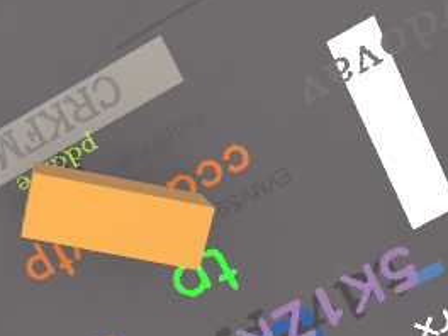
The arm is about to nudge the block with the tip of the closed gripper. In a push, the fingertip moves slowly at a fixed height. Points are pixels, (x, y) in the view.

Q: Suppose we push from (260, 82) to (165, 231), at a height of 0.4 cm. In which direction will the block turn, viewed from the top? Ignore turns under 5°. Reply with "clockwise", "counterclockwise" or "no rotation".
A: clockwise
